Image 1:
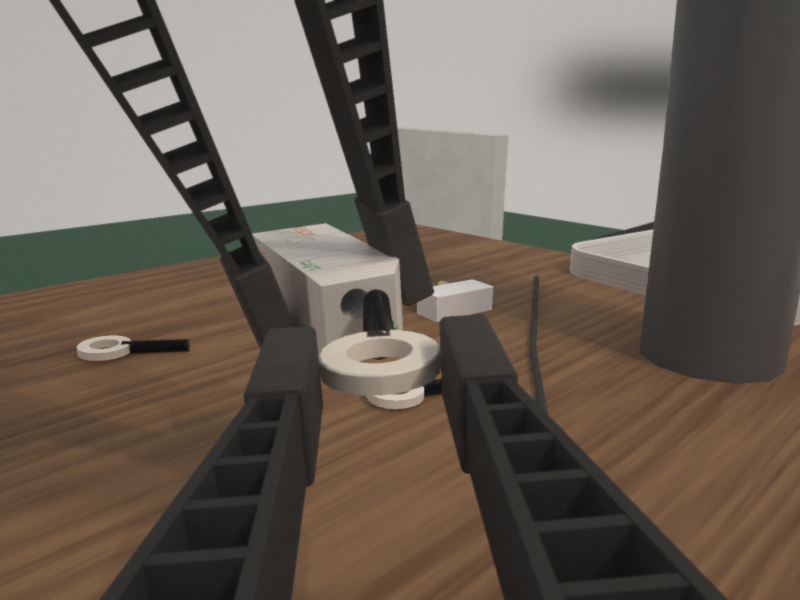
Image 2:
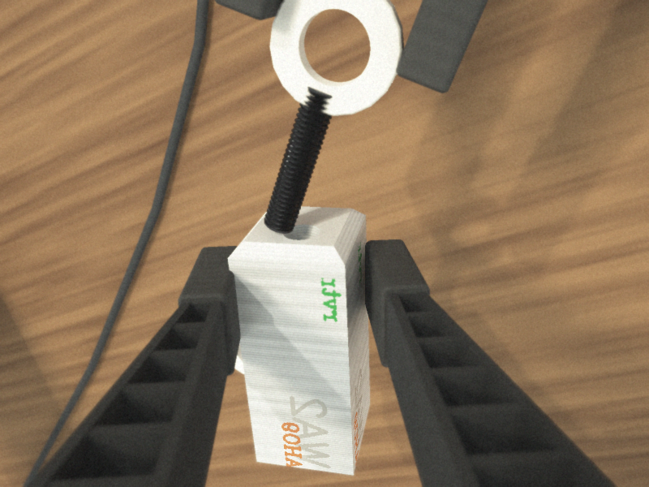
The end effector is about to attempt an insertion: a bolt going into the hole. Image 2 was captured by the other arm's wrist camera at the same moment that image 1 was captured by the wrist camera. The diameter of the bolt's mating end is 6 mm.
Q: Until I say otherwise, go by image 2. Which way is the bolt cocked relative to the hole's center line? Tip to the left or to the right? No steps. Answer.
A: left

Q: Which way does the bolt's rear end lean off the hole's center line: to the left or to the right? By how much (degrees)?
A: 20° right

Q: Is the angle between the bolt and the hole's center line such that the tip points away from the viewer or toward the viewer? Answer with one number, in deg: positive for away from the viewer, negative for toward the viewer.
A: 7

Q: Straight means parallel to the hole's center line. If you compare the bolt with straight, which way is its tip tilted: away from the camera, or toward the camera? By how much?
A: Away from the camera, 7 degrees

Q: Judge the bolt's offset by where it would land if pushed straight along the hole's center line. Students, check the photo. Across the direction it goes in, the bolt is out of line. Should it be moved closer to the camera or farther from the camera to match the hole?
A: Closer
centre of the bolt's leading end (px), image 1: x=376, y=301
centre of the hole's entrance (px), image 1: x=355, y=303
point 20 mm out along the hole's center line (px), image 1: x=392, y=330
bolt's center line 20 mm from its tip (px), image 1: x=378, y=332
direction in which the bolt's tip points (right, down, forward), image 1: [-0.07, -0.30, 0.95]
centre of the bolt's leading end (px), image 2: x=278, y=225
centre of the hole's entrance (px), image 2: x=301, y=232
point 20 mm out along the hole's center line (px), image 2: x=293, y=126
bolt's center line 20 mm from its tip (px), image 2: x=310, y=128
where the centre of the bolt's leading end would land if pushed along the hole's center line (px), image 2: x=279, y=231
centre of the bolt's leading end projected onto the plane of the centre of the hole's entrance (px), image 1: x=374, y=300

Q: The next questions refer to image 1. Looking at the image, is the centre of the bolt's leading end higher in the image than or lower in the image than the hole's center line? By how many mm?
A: 0.3 mm higher

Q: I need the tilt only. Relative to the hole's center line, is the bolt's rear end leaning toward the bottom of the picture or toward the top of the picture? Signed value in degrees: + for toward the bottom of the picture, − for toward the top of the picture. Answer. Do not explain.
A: 1
